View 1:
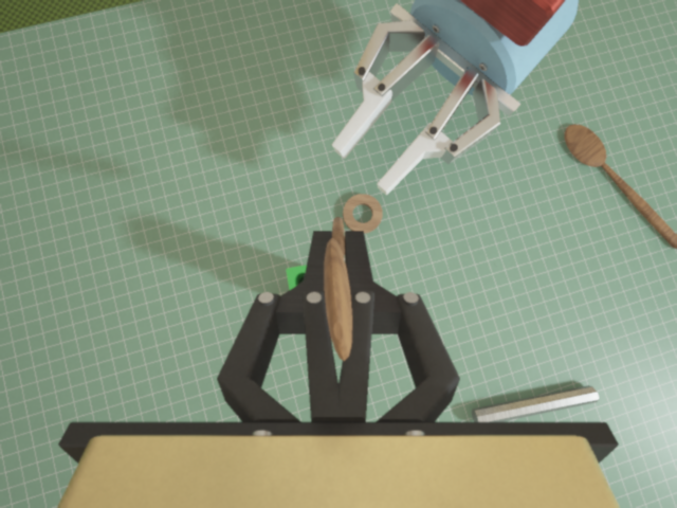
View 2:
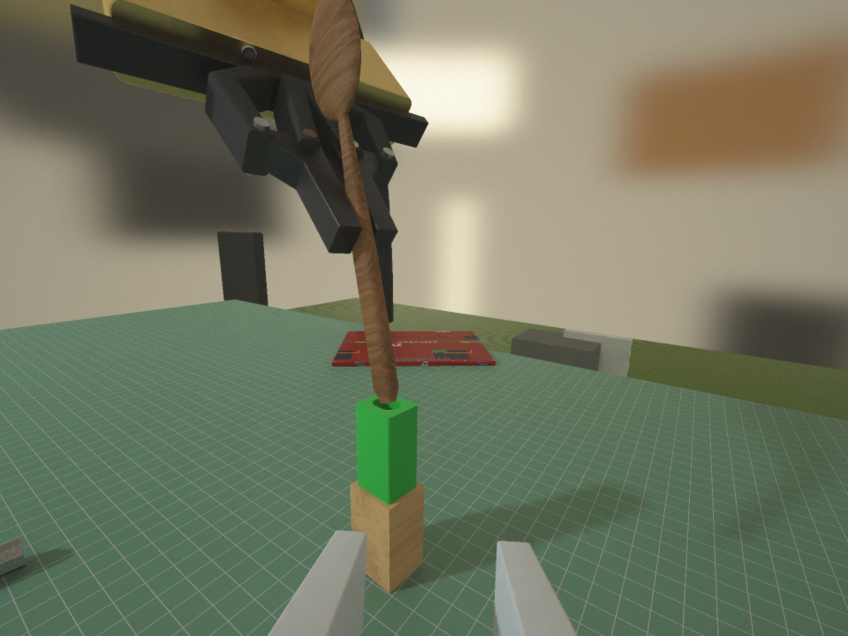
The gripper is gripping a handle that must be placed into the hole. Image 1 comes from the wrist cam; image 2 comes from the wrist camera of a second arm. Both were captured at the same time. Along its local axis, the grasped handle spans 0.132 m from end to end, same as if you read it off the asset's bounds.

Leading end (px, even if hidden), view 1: (338, 224)
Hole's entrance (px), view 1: (303, 283)
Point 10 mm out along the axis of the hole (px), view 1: (302, 282)
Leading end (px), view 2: (388, 401)
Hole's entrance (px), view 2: (386, 403)
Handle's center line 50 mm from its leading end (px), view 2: (362, 241)
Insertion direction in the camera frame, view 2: [-0.02, 0.97, 0.23]
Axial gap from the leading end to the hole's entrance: 17.2 mm
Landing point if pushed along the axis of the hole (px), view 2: (388, 453)
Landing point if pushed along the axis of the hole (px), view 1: (337, 230)
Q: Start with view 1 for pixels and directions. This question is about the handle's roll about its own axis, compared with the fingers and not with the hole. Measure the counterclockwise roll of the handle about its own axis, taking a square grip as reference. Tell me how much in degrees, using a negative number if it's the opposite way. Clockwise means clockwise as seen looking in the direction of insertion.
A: 7
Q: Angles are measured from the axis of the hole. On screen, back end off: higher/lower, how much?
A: Lower, 20°
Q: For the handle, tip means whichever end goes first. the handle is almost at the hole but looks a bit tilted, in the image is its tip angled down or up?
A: its tip is angled up.
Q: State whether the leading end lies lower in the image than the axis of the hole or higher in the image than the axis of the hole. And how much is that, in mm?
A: Higher, 30.8 mm
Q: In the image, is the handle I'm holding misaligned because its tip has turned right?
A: Yes
